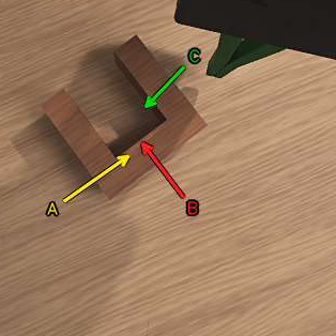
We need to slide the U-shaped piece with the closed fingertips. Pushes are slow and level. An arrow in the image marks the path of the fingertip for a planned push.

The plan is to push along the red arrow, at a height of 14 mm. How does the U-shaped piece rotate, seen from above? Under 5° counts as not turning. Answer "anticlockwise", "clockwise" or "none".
none
